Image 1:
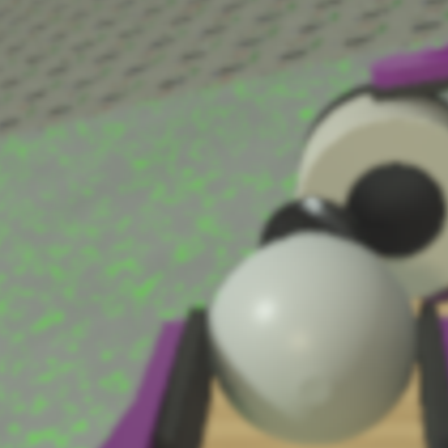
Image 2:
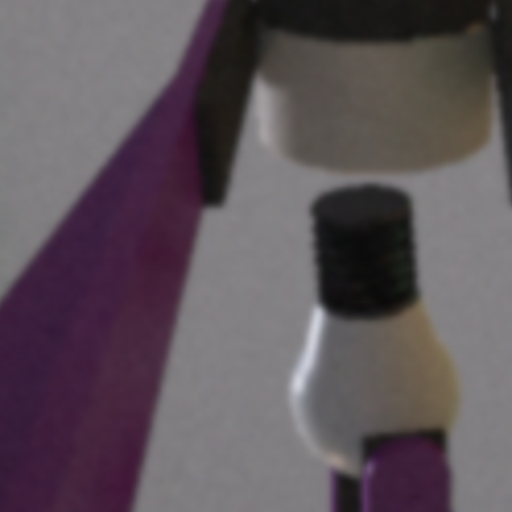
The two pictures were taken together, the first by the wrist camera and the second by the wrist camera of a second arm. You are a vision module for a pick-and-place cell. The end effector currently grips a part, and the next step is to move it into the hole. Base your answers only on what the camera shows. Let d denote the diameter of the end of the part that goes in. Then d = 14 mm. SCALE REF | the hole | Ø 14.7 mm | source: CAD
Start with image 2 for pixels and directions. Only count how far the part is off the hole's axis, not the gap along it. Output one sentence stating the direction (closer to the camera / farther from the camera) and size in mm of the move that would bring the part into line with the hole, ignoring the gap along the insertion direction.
Move it 11.3 mm closer to the camera.
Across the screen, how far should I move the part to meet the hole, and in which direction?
1.9 mm to the right
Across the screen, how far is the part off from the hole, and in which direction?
1.9 mm to the left
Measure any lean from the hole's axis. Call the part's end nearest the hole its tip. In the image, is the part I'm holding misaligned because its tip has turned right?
No
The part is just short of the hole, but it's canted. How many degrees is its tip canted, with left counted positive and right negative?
+3.2°
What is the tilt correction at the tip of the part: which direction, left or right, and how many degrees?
Right, 3.2°
